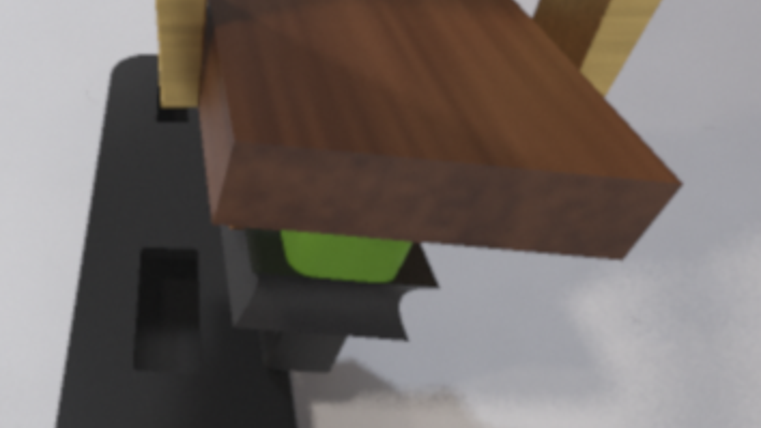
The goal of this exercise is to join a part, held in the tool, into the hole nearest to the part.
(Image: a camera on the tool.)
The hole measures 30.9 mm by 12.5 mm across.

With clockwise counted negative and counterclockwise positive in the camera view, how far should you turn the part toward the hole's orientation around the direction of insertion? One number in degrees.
-2.9°
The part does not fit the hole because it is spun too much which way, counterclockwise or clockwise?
counterclockwise
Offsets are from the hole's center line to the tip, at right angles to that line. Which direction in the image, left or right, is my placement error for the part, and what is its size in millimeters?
Right, 22.1 mm
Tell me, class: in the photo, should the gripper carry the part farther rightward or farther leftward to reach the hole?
It should carry it farther leftward.
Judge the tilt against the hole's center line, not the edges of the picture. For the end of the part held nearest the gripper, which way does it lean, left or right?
right
